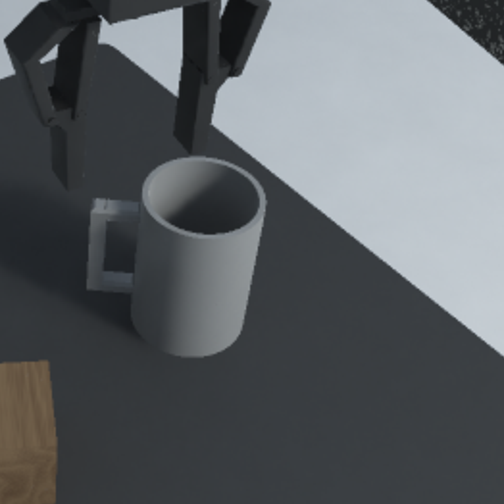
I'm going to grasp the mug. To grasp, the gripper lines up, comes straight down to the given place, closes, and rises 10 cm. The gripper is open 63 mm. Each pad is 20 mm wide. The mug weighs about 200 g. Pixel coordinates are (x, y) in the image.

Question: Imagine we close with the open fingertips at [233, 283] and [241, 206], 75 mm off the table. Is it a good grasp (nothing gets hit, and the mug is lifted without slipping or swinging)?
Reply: No.
